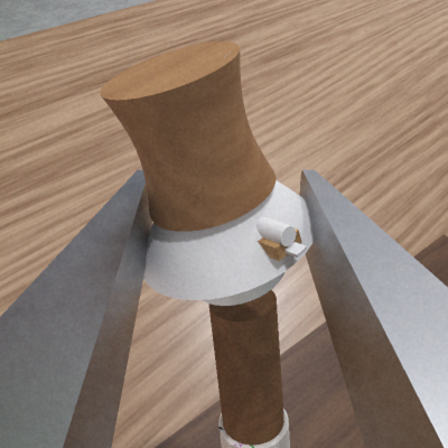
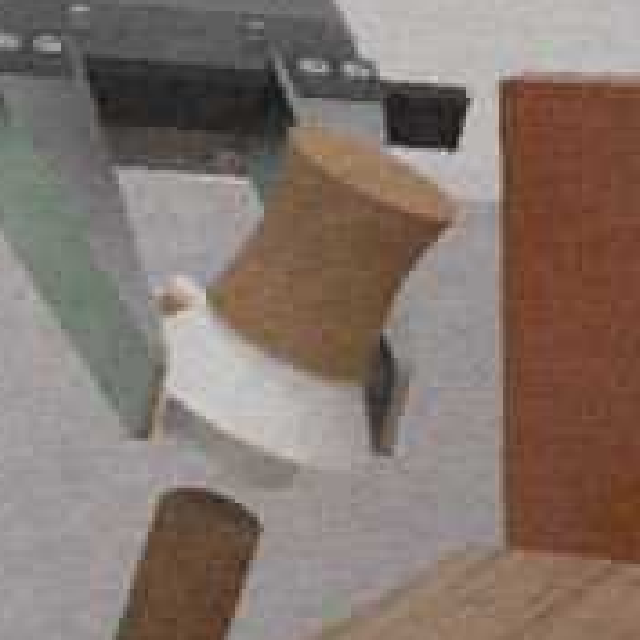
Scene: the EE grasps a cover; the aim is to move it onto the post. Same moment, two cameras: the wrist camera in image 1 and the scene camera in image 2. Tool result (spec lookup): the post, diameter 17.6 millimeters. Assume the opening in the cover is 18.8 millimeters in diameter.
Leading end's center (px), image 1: (239,272)
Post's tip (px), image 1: (242,300)
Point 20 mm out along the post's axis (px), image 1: (236,232)
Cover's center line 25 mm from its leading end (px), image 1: (209,186)
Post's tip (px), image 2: (210,517)
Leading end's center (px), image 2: (224,451)
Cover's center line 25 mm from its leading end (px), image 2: (293,323)
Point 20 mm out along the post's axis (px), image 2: (243,414)
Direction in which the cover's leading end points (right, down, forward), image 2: [-0.40, 0.85, 0.34]
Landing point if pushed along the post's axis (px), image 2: (206,505)
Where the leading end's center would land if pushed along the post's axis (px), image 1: (242,309)
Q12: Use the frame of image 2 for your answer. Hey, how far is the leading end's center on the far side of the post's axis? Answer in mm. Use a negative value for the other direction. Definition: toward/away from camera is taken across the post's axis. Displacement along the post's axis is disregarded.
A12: 4
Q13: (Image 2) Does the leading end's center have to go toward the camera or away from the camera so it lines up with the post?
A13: Toward
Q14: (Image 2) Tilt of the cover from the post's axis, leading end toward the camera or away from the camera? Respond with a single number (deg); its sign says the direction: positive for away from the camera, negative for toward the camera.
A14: -7.6
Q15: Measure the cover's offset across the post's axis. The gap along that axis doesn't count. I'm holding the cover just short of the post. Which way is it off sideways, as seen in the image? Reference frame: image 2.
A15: Left.
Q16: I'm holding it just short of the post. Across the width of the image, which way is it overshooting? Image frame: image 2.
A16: To the left.
